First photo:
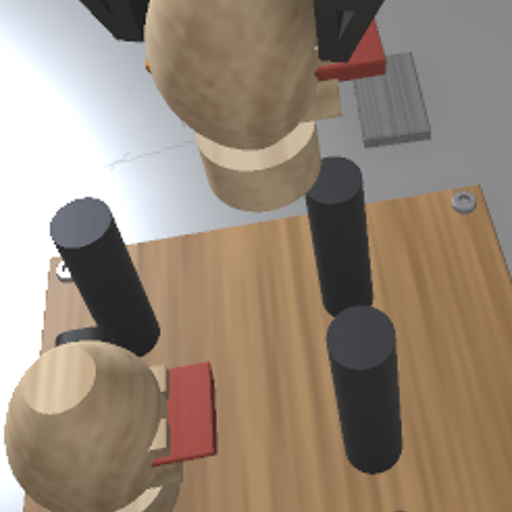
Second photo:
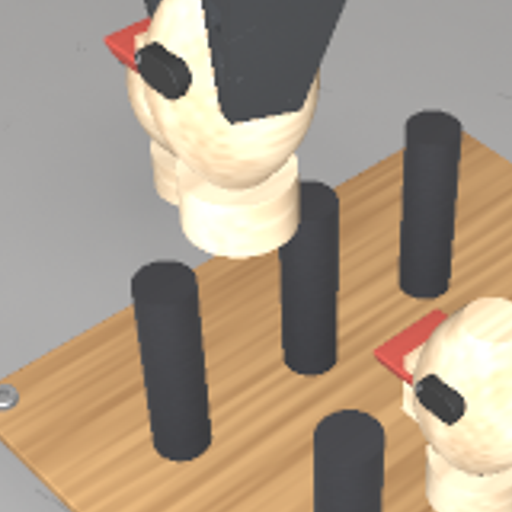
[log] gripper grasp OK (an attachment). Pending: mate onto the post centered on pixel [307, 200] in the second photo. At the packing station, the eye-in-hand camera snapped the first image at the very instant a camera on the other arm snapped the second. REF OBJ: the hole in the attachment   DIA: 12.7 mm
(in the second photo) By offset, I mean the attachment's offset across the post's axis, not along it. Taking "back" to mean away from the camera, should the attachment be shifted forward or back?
back
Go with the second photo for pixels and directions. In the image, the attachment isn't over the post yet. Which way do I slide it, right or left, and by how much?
Right, 12 mm
